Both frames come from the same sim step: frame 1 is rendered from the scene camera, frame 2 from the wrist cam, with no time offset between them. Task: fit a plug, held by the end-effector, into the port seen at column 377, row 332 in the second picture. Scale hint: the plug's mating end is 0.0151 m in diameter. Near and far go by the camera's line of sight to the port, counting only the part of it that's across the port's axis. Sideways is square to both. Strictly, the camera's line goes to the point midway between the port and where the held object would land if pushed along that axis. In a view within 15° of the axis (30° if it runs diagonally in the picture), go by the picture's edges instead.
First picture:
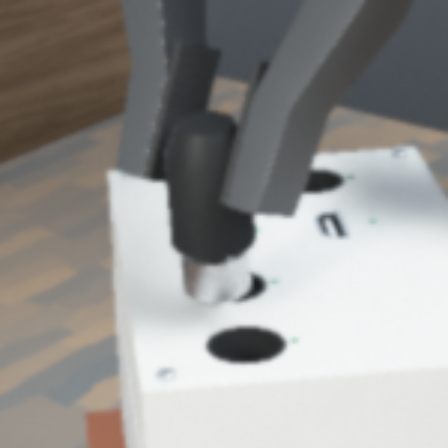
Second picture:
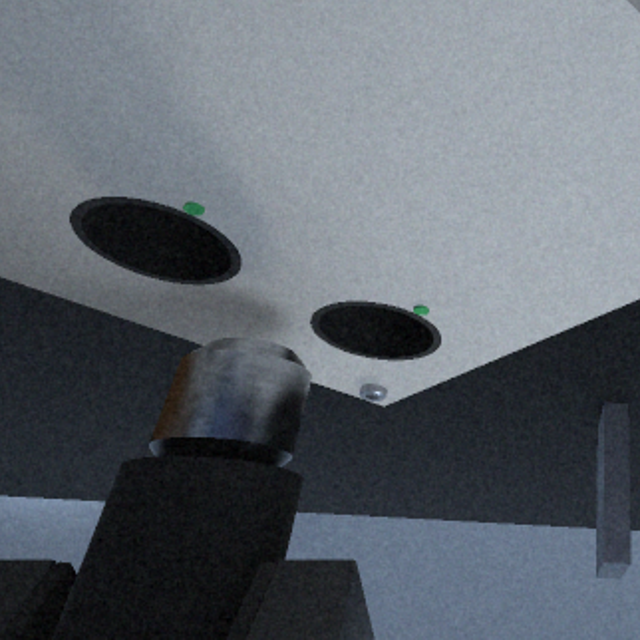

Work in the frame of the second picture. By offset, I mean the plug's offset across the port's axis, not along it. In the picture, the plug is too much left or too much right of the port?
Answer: Too much left
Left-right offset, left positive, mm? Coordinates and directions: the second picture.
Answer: 14 mm
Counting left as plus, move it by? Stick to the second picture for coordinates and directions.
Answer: -14 mm
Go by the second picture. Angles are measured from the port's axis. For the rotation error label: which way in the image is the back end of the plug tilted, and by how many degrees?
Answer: Right, 3.9°
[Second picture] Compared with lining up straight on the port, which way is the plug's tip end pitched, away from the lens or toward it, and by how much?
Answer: Toward the lens, 3.6°
